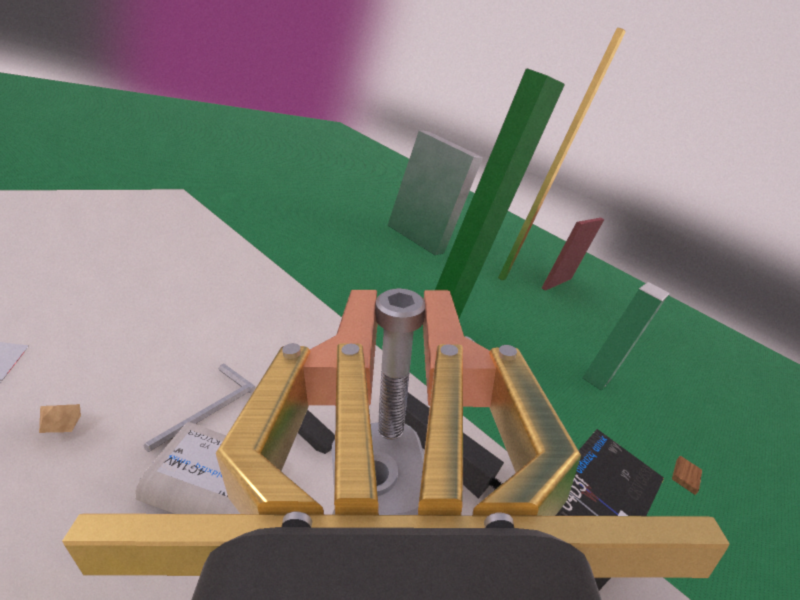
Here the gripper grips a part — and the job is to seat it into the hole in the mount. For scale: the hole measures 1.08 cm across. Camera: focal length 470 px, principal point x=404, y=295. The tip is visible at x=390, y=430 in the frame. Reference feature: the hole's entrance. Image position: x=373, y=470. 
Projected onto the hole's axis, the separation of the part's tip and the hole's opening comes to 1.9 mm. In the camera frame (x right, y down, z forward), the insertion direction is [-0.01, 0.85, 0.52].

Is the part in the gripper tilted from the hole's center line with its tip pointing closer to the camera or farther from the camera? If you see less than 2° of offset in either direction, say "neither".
neither

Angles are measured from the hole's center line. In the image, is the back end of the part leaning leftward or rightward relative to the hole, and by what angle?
Rightward, 3°

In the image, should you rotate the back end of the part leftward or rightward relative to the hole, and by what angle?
Leftward, 3°

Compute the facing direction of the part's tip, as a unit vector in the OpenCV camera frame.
[-0.07, 0.84, 0.54]

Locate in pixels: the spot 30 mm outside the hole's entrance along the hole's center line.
x=371, y=407

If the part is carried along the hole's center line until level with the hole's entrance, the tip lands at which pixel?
x=390, y=433

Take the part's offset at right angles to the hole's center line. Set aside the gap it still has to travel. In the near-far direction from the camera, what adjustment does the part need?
Move it nearer the camera.
